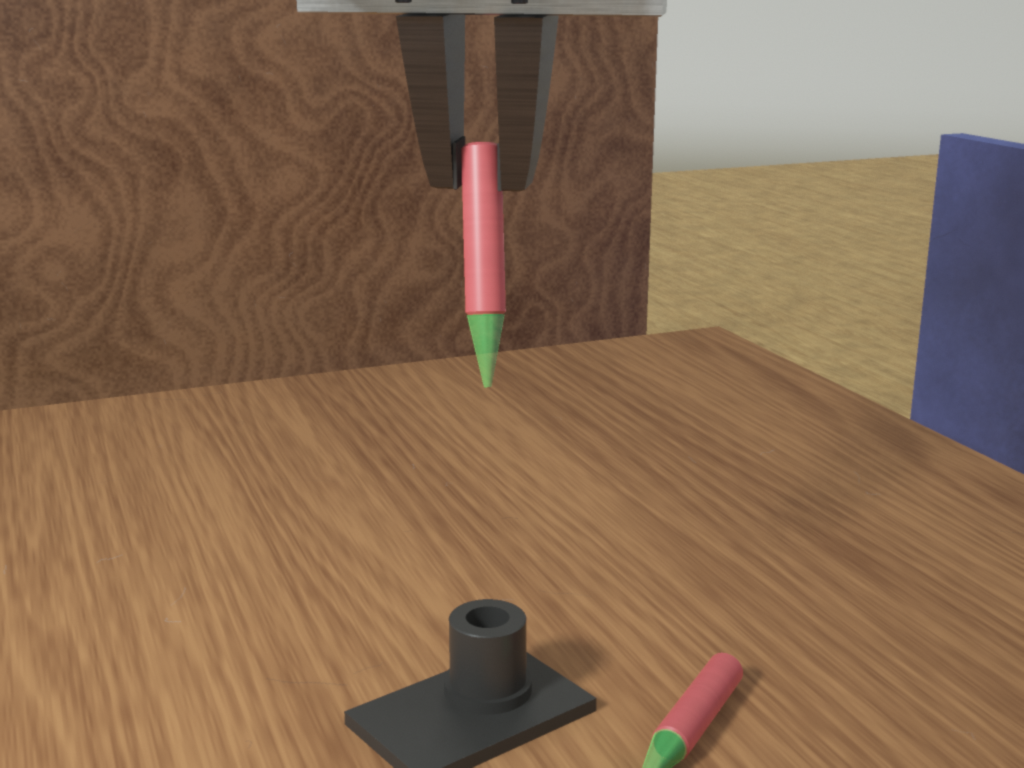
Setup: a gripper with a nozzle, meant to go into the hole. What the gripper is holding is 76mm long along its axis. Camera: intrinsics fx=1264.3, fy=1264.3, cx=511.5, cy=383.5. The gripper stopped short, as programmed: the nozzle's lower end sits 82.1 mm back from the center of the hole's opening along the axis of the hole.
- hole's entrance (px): (487, 617)
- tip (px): (487, 387)
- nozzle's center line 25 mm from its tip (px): (485, 307)
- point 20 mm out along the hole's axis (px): (487, 563)
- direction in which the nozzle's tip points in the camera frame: [0.03, 1.00, 0.01]
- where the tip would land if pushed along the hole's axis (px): (488, 619)
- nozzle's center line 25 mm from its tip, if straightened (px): (487, 310)
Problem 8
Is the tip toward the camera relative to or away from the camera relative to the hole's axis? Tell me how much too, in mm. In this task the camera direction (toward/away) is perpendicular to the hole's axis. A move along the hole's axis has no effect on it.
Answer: toward, 1.4 mm
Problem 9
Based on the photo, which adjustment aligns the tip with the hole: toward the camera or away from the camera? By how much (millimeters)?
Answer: away, 1.4 mm
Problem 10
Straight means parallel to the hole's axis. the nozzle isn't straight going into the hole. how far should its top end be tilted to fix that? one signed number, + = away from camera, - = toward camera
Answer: -18°
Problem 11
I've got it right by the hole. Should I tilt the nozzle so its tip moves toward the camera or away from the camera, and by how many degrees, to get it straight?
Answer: Tip away from the camera, 18°
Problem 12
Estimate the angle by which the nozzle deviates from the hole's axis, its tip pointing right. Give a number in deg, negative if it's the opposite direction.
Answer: 1
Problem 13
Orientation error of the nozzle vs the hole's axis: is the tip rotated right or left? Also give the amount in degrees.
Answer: right, 1°
